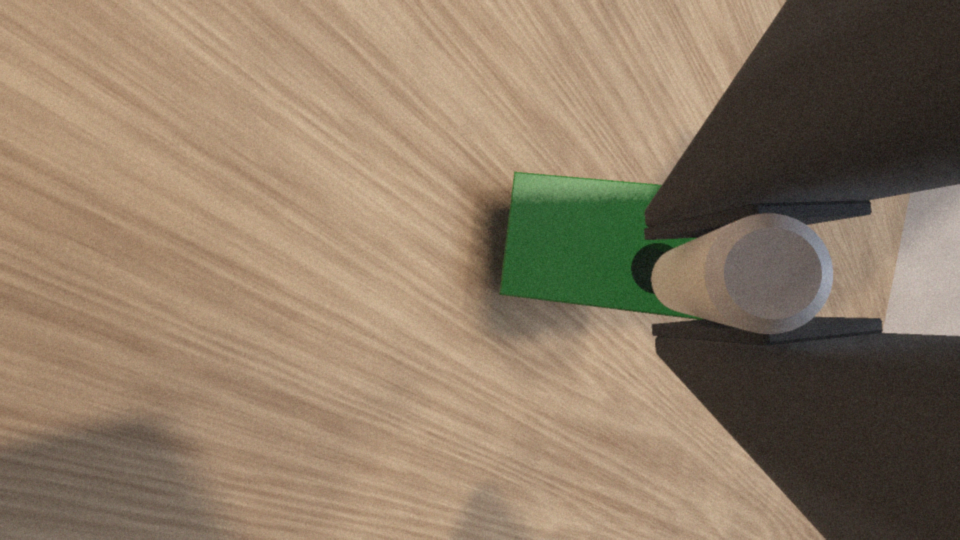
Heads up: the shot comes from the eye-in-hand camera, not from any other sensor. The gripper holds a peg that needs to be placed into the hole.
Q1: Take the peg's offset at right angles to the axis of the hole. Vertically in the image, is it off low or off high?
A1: Low
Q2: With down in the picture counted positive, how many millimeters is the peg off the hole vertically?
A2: 3 mm
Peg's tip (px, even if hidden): (684, 279)
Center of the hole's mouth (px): (657, 268)
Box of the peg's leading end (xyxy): [659, 255, 709, 303]
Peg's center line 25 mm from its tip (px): (711, 277)
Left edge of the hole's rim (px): (631, 268)
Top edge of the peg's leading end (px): (684, 255)
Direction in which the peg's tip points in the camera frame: [0.18, 0.03, 0.98]
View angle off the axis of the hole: 7°
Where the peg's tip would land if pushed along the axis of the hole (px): (659, 281)
